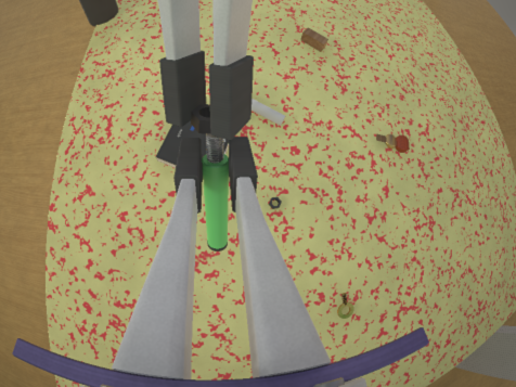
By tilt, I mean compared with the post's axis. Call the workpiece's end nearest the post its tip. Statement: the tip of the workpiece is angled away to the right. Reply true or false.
false

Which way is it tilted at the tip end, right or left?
left

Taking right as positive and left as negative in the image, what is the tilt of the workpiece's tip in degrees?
-5°

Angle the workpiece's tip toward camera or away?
toward

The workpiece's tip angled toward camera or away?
away

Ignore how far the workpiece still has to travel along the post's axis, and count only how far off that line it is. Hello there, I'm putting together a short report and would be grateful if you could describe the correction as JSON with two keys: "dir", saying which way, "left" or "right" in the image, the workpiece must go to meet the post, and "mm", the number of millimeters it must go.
{"dir": "right", "mm": 2.9}

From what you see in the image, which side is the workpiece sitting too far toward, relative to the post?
The left

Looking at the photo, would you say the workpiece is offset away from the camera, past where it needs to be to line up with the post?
Yes
